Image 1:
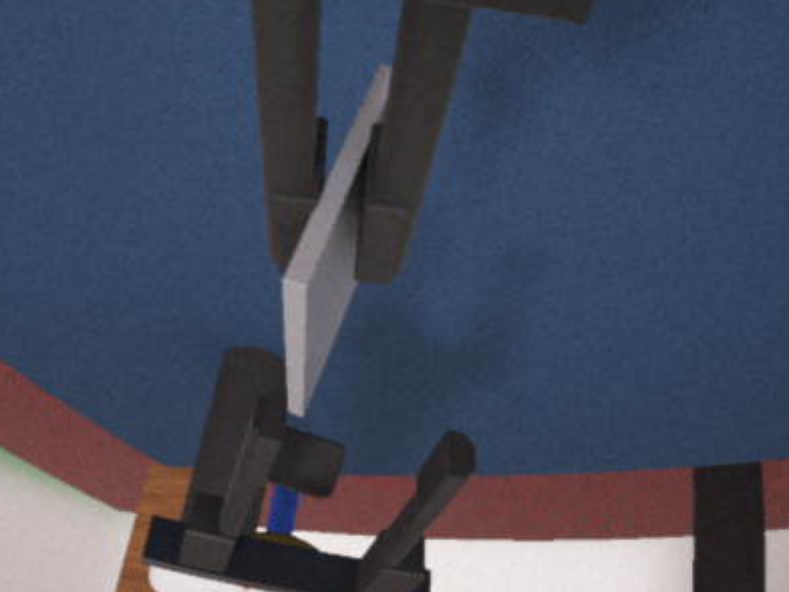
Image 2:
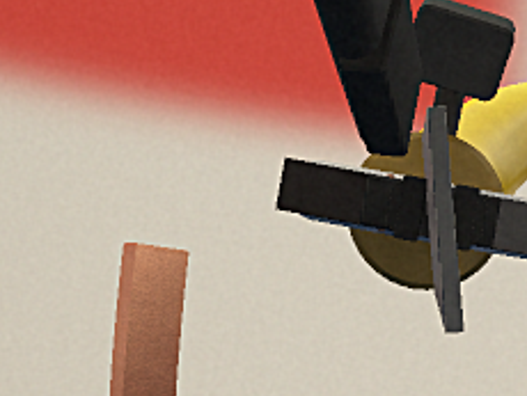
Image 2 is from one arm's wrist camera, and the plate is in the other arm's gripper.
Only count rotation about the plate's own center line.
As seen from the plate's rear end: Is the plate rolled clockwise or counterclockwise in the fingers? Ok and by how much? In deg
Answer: 15 degrees clockwise
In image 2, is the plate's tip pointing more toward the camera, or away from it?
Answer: Toward
